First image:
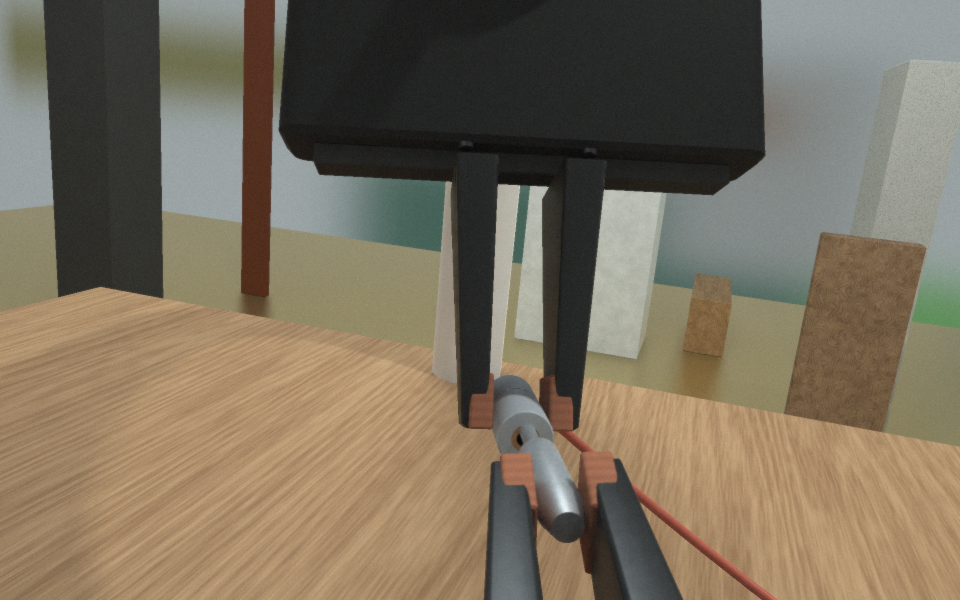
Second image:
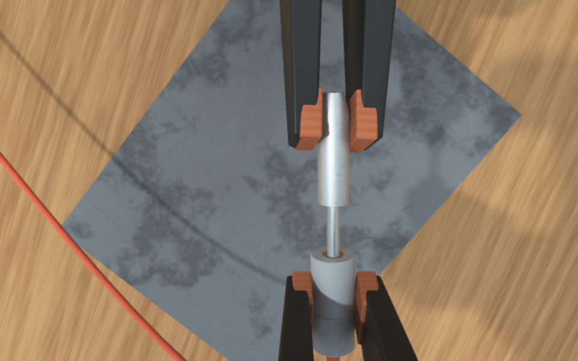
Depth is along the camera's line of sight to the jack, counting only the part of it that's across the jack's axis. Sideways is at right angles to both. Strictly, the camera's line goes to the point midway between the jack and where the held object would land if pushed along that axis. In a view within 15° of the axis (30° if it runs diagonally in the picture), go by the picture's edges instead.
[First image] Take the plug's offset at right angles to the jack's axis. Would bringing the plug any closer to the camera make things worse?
Yes
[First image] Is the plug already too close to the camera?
Yes
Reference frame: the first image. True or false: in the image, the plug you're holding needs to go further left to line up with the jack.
True
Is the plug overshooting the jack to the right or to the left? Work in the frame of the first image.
right
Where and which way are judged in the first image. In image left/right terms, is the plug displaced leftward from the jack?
No
